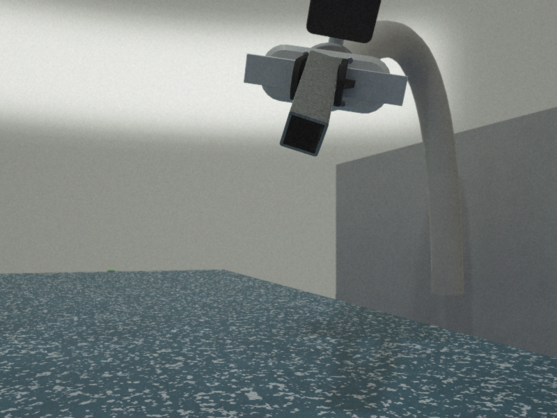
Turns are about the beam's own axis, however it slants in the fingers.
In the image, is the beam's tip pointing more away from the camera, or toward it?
toward
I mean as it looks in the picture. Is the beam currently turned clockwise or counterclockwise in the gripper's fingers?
clockwise
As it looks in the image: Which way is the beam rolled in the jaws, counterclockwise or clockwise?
clockwise
